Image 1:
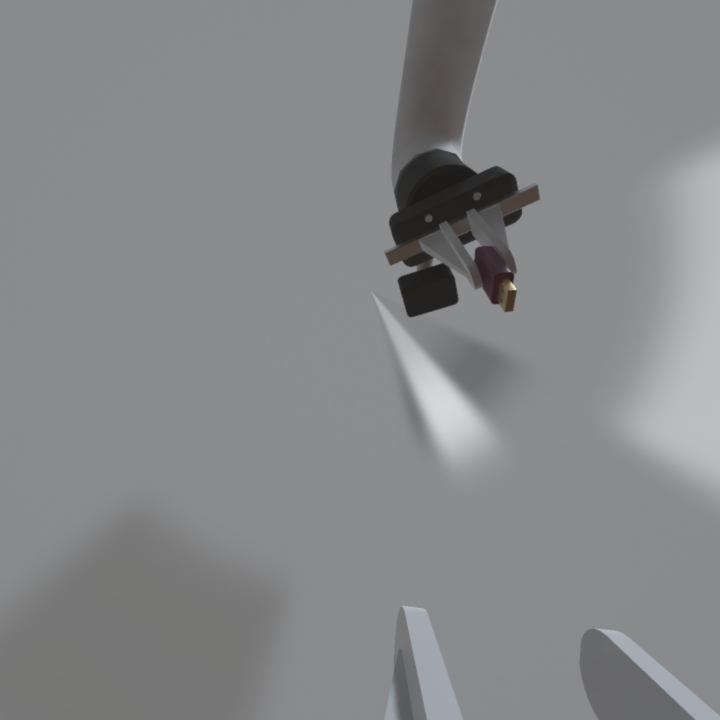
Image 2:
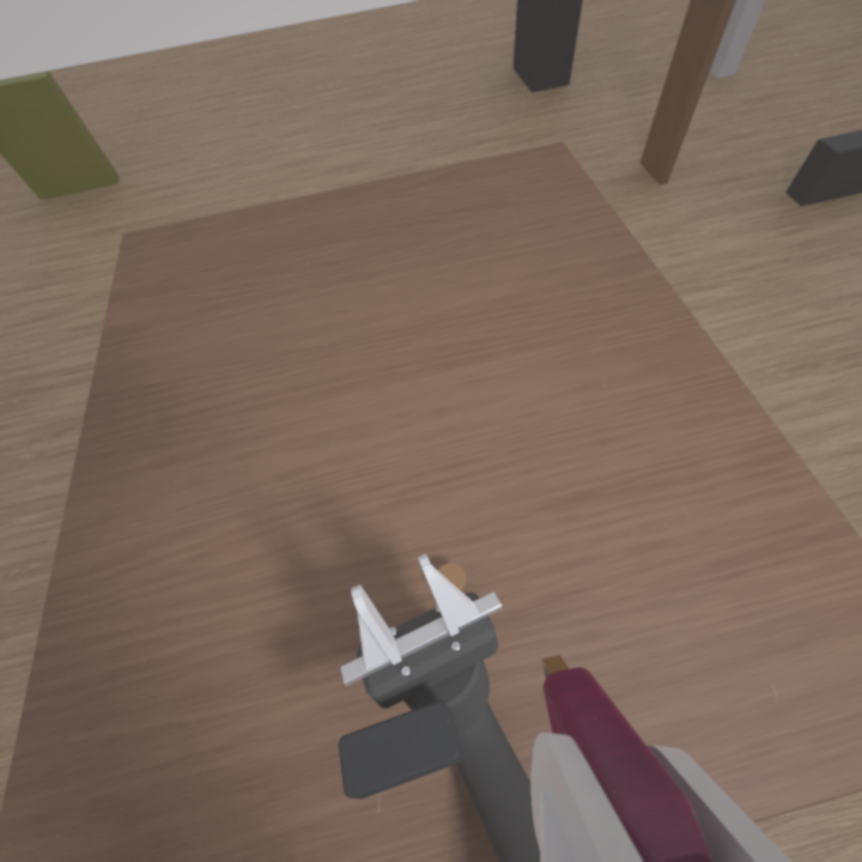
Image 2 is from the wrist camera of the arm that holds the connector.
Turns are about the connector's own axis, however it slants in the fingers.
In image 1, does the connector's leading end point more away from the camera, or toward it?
Toward
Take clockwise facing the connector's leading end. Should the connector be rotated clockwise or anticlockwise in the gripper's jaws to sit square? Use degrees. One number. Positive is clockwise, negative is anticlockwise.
-18
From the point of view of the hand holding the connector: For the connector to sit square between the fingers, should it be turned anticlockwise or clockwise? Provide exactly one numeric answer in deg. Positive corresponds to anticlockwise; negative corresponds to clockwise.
-18
